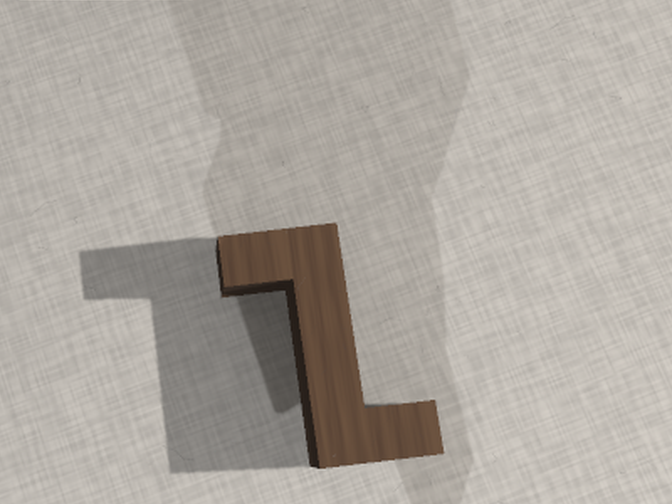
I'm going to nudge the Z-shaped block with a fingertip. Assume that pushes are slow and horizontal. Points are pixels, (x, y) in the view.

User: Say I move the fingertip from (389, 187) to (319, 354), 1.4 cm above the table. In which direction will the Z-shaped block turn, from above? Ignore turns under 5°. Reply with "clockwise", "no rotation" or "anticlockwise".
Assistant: anticlockwise
